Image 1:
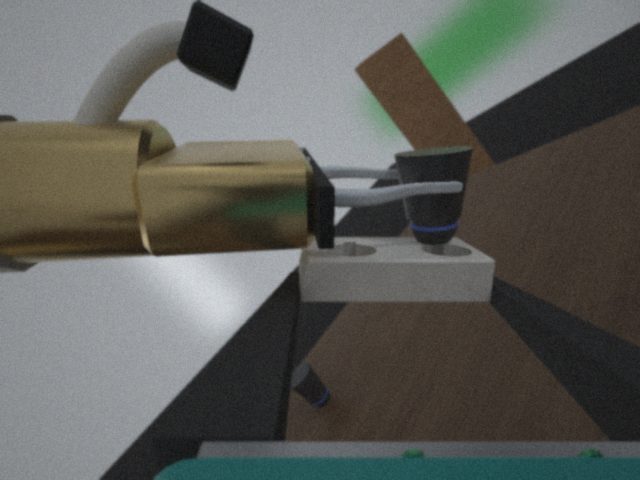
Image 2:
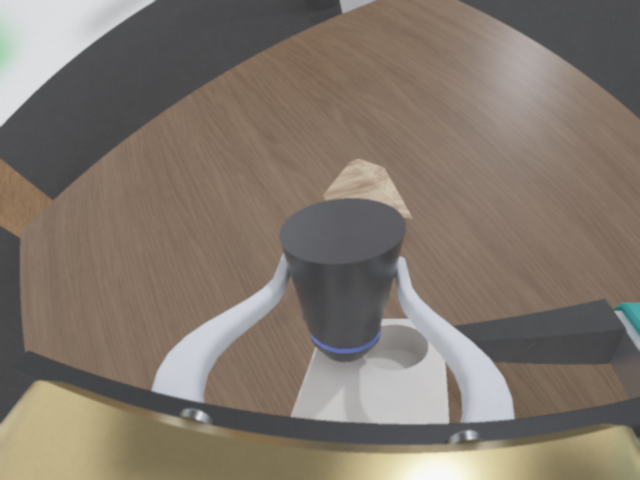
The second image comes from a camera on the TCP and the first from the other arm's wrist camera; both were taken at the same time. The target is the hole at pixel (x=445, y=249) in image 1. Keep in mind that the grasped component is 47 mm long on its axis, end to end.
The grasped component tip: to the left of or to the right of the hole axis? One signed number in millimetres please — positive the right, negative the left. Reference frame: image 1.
-6.2

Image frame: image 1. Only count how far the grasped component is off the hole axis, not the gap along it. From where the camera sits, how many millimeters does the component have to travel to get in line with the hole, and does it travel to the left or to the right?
6.2 mm, to the right

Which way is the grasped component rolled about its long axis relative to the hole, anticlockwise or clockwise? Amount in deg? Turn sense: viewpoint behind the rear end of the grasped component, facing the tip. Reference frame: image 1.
Clockwise, 24.2°

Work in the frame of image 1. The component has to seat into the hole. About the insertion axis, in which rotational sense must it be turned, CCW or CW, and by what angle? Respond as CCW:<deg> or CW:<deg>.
CCW:24.2

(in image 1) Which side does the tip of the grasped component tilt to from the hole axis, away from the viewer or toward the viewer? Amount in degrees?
Away, 6.7°

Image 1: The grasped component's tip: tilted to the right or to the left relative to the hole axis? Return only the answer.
Right

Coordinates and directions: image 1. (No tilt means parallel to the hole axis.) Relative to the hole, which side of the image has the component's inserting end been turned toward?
Right

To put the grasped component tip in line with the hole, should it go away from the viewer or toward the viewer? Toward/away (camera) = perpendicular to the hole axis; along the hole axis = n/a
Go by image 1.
Toward

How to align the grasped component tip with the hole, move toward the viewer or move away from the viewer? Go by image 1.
Toward
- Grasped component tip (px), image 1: (433, 239)
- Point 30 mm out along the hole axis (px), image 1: (450, 189)
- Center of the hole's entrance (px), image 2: (394, 345)
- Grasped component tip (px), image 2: (345, 342)
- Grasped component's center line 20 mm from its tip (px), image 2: (344, 300)
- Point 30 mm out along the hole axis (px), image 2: (394, 271)
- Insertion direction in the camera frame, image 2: [0.11, 0.91, 0.40]
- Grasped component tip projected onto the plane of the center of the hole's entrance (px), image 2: (345, 345)
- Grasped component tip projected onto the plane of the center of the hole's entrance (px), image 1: (433, 241)

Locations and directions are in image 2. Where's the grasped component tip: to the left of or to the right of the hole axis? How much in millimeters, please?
Left, 17.1 mm

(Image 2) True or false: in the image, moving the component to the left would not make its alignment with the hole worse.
False
